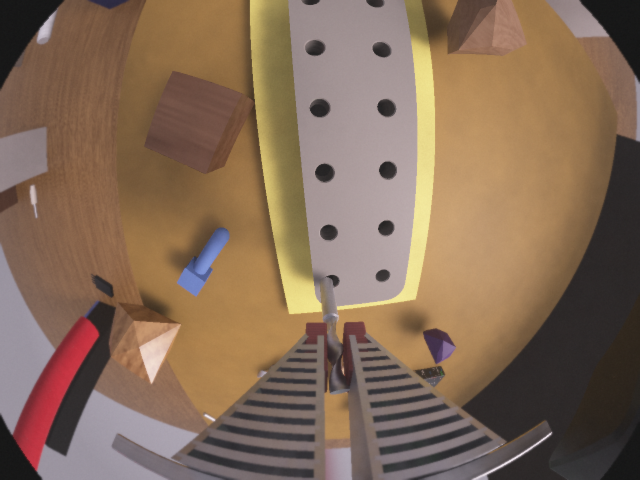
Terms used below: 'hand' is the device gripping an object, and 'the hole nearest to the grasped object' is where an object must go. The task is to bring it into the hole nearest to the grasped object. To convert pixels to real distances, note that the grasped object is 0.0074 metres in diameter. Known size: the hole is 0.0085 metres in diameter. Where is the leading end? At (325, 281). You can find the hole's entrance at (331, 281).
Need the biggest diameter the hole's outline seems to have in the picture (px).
15

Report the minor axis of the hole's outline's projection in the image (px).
12

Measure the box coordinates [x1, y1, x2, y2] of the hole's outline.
[323, 275, 338, 287]

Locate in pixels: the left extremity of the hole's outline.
(324, 282)

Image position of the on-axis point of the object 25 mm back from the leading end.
(329, 312)

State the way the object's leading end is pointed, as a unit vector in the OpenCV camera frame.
[-0.06, -0.48, 0.88]

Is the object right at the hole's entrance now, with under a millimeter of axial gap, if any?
Yes

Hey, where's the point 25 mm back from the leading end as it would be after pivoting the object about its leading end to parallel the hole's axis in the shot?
(329, 312)

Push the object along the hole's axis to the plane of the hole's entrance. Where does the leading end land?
(325, 281)
